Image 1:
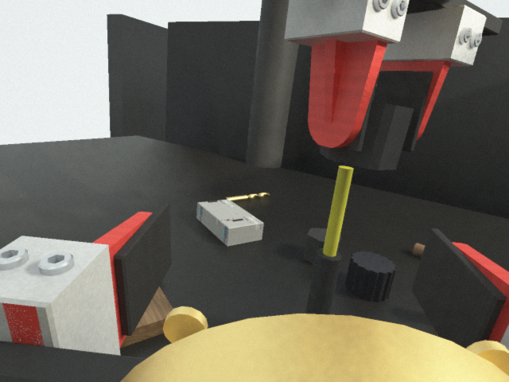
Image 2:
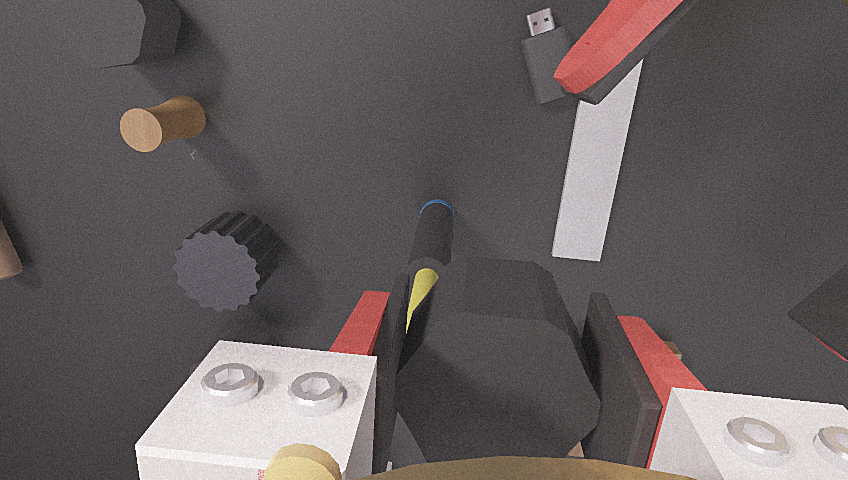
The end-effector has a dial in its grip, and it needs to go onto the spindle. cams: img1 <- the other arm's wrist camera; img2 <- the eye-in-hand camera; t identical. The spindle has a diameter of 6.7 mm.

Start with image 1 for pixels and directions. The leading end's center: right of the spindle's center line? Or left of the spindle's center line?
Right

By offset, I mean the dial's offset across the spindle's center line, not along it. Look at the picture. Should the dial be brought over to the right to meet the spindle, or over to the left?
left

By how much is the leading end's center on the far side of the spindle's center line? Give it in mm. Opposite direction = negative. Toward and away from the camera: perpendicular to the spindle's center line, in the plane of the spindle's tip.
-21.5

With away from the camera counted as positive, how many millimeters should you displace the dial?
21.5 mm

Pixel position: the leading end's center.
(356,161)

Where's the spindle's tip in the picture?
(346,167)

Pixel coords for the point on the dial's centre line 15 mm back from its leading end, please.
(366,123)

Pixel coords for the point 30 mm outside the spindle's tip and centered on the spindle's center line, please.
(359,101)

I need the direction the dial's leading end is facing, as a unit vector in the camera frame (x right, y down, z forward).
[-0.15, 0.94, 0.30]

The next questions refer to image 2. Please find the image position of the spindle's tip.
(411,371)

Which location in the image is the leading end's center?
(492,328)

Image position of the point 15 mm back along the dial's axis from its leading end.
(493,372)

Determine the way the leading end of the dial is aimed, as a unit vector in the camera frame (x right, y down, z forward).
[0.11, -0.32, 0.94]

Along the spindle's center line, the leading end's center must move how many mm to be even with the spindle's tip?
7.2 mm

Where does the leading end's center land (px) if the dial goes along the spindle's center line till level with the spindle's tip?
(491,309)

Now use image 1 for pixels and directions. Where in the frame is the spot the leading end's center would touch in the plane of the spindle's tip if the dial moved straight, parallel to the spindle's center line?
(352,178)
